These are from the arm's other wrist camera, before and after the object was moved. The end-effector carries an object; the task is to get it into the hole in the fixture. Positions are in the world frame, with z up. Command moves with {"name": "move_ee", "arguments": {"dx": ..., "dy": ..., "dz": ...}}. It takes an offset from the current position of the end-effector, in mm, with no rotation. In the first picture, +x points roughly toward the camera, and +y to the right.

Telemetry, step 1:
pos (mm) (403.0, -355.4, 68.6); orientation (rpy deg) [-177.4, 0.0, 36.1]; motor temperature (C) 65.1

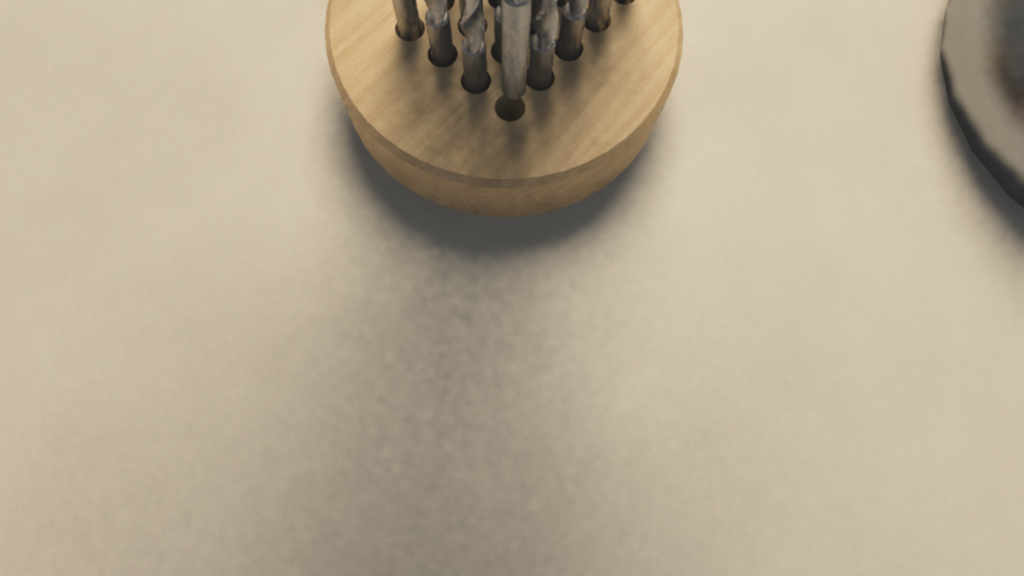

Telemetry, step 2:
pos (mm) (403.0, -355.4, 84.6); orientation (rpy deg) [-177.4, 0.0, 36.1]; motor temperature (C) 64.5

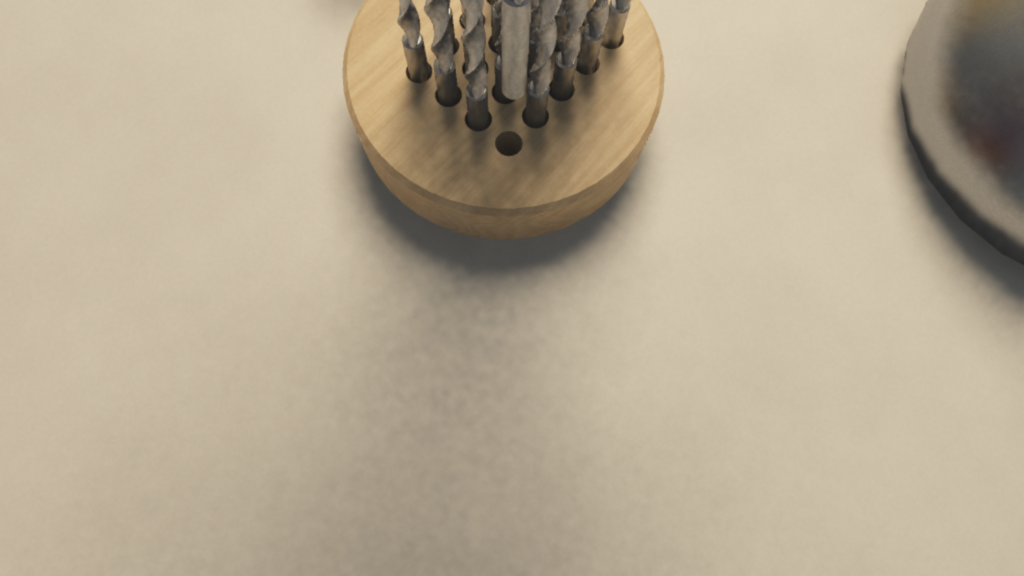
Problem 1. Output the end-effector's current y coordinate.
-355.4 mm
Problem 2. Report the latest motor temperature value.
64.5 C
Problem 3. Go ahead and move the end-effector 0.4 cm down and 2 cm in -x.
{"name": "move_ee", "arguments": {"dx": -20.0, "dy": 0.0, "dz": -4.0}}
